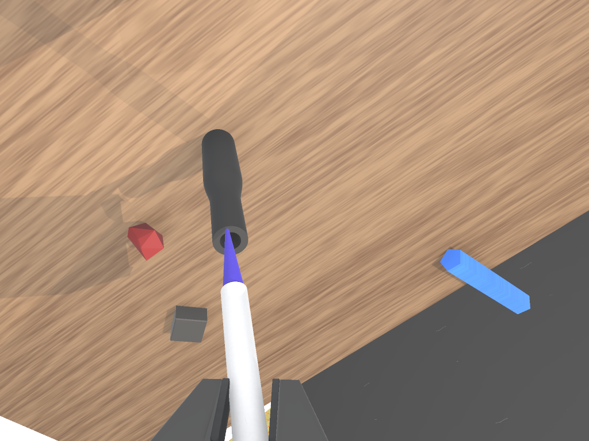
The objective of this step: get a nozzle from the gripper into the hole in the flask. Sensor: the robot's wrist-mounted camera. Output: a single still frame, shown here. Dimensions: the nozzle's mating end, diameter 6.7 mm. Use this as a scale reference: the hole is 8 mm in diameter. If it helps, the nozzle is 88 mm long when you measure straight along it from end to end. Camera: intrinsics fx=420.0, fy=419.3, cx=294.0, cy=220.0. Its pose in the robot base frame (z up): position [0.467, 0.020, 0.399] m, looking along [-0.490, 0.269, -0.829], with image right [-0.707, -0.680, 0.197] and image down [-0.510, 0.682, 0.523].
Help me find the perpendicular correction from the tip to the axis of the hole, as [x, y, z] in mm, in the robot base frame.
[-4.9, 3.9, 0.0]
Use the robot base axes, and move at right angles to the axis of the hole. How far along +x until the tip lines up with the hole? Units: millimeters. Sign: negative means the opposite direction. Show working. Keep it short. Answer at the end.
Move right ≈ 0.7 mm, along [-0.71, -0.71, 0.00]
Move farther from the camera ≈ 6.2 mm, along [-0.71, 0.71, 0.00]
x: 0.7 × -0.71 + 6.2 × -0.71 = -4.9 mm
Final answer: -4.9
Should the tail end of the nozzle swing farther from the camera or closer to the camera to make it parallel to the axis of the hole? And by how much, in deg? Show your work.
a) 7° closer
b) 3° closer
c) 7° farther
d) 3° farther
Tip at (227, 230)
50 mm back along its center line: (240, 346)
If it were straight, that would be at (239, 331)
The difference has a component of 15.6 px farther from the camera
At about 2.57 px/mm, that's 15.6 / 2.57 = 6.1 mm
Its tail end leans asin(6.1 / 50) = 7° that way, so its tip points closer to the camera
Final answer: a
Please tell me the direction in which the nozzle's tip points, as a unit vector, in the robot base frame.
[0.08, -0.09, -0.99]
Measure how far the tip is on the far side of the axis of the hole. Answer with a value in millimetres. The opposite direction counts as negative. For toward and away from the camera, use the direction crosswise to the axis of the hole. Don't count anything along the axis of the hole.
-6.2
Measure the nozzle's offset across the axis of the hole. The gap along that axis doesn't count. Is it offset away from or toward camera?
Toward
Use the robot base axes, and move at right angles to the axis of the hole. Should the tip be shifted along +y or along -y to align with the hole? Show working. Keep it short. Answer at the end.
Move right ≈ 0.7 mm, along [-0.71, -0.71, 0.00]
Move farther from the camera ≈ 6.2 mm, along [-0.71, 0.71, 0.00]
y: 0.7 × -0.71 + 6.2 × 0.71 = 3.9 mm
Final answer: +y
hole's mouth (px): (230, 241)
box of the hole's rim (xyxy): [219, 232, 241, 249]
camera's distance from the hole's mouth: 16.0 cm
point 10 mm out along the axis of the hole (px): (232, 256)
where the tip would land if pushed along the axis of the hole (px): (226, 227)
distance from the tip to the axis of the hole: 6.2 mm
